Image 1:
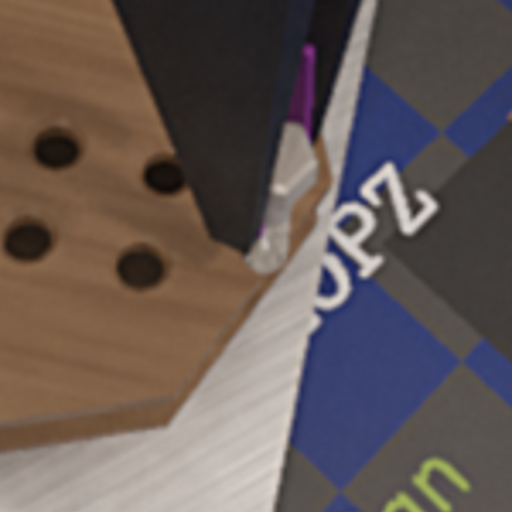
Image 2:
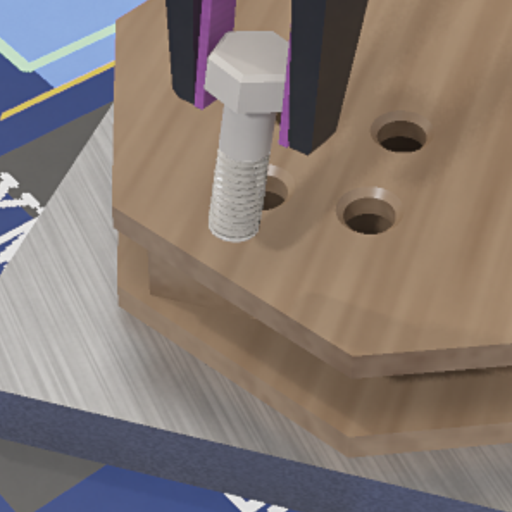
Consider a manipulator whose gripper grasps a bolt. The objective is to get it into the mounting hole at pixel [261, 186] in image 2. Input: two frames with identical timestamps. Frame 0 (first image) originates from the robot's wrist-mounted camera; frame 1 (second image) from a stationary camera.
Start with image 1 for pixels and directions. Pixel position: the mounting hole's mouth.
(140, 262)
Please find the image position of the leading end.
(264, 253)
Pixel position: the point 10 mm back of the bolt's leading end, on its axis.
(266, 224)
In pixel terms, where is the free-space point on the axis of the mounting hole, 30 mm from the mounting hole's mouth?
(143, 193)
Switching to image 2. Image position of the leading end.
(233, 226)
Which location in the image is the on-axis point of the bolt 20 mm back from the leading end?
(248, 120)
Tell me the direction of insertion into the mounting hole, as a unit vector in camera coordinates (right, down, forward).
[-0.07, 0.84, 0.54]
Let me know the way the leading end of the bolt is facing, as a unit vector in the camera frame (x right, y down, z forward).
[-0.18, 0.87, 0.47]
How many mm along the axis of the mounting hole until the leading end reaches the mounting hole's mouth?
11.0 mm
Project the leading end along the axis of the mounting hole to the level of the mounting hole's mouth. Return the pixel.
(234, 278)
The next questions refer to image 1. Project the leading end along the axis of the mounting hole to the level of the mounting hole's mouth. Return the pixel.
(257, 276)
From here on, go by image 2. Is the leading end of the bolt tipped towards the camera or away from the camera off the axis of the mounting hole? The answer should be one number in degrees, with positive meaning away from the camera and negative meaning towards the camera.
-4
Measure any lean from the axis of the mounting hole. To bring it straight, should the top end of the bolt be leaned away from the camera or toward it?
Lean it 4 degrees toward the camera.
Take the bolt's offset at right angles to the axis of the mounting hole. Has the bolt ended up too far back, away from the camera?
No
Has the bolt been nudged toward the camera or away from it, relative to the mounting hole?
Toward it
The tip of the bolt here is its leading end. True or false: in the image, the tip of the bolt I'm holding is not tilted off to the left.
False
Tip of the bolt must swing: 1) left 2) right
2
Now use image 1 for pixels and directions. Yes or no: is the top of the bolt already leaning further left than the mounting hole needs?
yes
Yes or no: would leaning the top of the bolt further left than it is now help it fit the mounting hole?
no
